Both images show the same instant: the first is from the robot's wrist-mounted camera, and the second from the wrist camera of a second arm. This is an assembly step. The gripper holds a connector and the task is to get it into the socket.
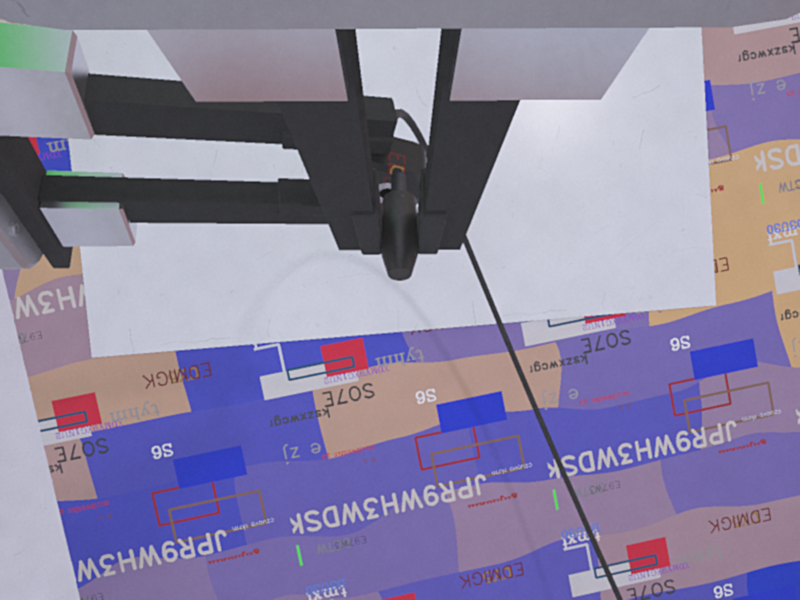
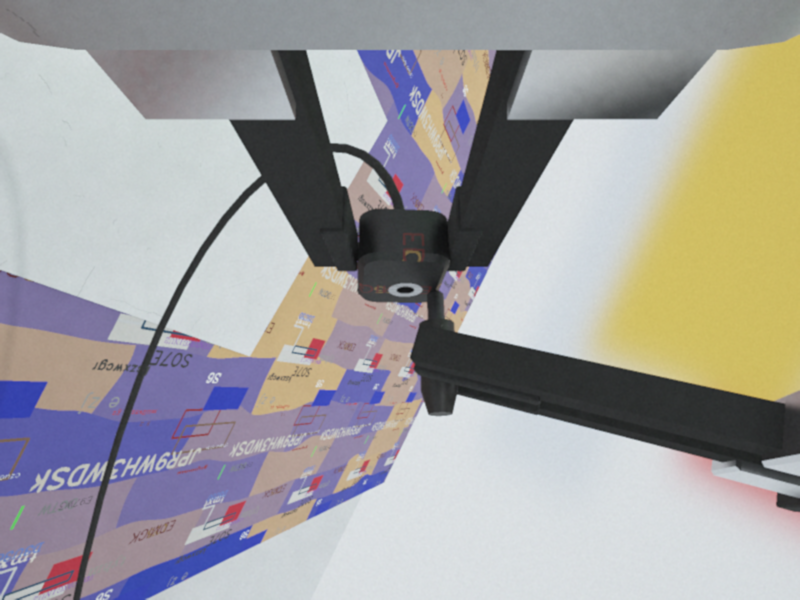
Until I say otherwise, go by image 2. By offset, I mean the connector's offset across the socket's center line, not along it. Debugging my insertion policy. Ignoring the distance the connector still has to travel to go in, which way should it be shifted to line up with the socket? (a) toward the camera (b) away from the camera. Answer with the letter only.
a
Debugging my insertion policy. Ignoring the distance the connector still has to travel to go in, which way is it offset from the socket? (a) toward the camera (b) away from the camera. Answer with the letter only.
b
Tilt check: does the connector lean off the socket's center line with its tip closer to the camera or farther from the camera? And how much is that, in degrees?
0 degrees
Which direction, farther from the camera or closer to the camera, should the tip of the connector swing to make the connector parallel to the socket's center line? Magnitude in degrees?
0 degrees
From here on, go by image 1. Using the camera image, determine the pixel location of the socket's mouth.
(387,193)
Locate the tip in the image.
(399,176)
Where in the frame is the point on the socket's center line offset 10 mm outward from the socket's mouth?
(387,215)
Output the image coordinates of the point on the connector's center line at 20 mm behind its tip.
(399,223)
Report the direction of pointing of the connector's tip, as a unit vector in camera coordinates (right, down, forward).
[-0.01, -0.88, 0.48]
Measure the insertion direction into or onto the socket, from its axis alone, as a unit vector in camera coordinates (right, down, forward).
[-0.01, -0.88, 0.48]
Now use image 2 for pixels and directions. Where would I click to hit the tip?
(435,292)
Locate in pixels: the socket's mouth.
(405,290)
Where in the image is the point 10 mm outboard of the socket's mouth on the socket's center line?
(405,319)
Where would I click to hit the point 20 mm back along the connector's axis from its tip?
(437,351)
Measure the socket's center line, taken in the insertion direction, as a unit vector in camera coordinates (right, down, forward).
[-0.02, -0.93, 0.38]
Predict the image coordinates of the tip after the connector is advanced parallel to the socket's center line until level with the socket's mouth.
(435,292)
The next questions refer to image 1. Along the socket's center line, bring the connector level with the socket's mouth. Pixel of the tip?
(399,175)
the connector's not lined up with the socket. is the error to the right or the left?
to the right
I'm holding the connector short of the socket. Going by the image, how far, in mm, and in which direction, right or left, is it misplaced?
4.1 mm, right
